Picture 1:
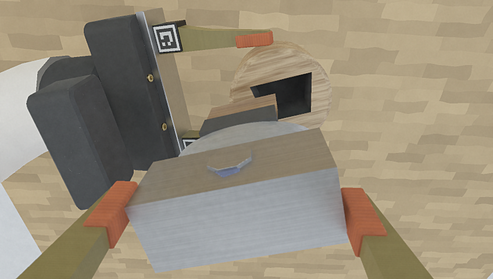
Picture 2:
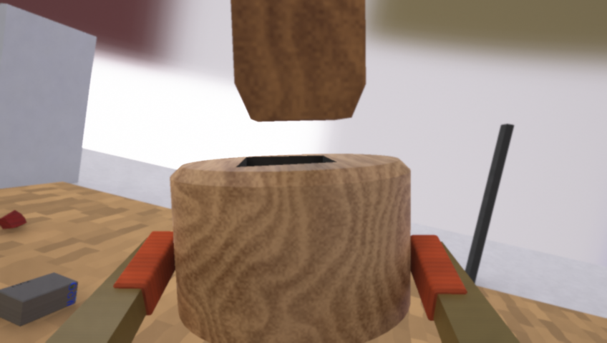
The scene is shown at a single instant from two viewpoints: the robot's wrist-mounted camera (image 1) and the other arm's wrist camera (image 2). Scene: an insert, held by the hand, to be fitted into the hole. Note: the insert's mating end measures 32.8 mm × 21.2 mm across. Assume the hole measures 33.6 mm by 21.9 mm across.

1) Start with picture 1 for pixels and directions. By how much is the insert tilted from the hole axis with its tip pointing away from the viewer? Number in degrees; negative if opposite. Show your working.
If it were straight, the insert would be seen about 20° from end-on
It's seen about 20° from end-on
Its rear end leans 20 - 20 = 0°
Answer: 0
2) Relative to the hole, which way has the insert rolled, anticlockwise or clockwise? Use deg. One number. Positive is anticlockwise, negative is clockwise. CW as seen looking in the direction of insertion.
-1
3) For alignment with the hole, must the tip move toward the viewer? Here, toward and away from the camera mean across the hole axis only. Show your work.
Picture 1: tip at (248, 116), hole at (284, 98)
Picture 2: tip at (298, 120), hole at (285, 159)
Let g be the gap along the axis, d the offset away from picture 1's camera, and s the offset to the right in picture 1
s ≈ -20.0 mm
In picture 1 it looks 4.0 mm out along the axis: 0.3 g + 0.94 d + 0.18 s = 4.0
In picture 2 it looks 7.7 mm out along the axis: 1.0 g - 0.01 d + 0.07 s = 7.7
Solving: g = 9.2 mm, d = 5.2 mm
Answer: yes
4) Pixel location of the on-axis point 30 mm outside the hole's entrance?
(289, 118)
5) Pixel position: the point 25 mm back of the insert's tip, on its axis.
(246, 135)
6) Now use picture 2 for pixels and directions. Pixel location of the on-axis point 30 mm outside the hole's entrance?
(282, 36)
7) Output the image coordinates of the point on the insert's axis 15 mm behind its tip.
(296, 41)
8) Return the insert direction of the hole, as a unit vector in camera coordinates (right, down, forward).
[0.03, 0.99, 0.10]
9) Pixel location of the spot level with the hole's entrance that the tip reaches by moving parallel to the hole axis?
(299, 166)
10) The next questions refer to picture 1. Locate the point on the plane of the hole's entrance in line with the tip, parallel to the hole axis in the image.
(248, 110)
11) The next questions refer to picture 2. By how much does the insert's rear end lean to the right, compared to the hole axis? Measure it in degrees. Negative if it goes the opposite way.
0
